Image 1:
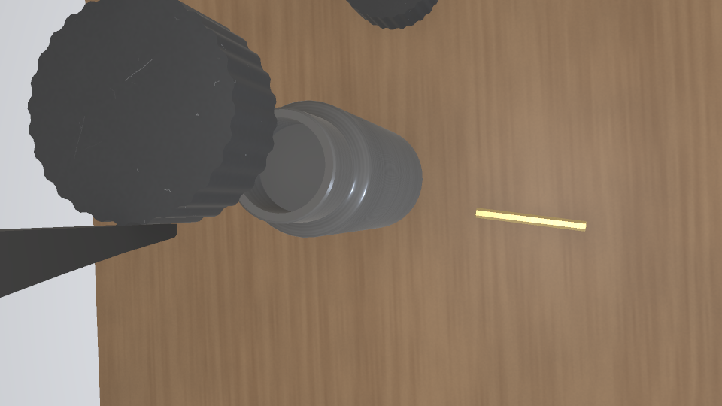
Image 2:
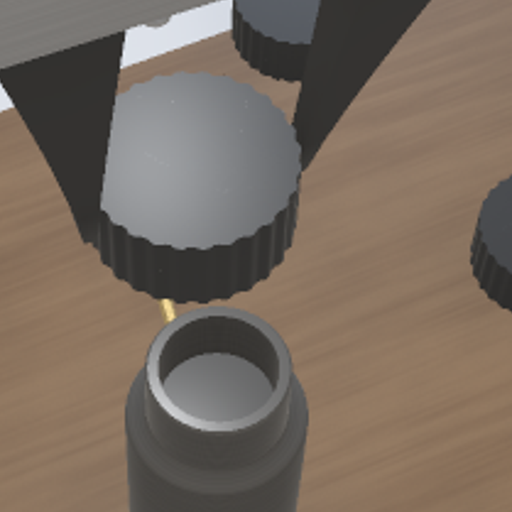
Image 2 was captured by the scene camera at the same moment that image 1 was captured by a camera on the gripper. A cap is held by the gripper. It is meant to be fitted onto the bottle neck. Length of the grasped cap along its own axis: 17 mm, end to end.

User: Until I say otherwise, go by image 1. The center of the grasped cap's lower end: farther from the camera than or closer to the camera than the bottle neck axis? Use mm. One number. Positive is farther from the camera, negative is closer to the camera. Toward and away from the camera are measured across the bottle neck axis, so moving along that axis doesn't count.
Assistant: -2

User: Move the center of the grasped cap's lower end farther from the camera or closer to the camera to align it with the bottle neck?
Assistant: Farther

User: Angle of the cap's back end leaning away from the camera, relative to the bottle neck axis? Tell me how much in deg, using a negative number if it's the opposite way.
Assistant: -1

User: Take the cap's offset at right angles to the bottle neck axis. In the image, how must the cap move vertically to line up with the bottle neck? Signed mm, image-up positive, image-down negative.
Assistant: -6 mm

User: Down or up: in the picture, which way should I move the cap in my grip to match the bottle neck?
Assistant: down
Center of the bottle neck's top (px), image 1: (279, 165)
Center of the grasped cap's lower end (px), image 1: (181, 120)
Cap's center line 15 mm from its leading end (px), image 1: (135, 109)
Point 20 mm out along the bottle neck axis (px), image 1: (247, 160)
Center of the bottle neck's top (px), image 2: (218, 368)
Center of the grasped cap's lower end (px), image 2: (191, 215)
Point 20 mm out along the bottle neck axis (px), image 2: (221, 318)
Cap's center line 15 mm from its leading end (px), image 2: (192, 166)
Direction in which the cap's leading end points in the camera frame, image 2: [-0.01, 0.47, 0.88]
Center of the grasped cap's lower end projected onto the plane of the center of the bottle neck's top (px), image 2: (189, 365)
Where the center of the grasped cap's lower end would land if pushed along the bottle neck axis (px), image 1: (290, 144)

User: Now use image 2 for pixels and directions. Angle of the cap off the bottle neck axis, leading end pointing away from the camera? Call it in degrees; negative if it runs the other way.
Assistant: -1
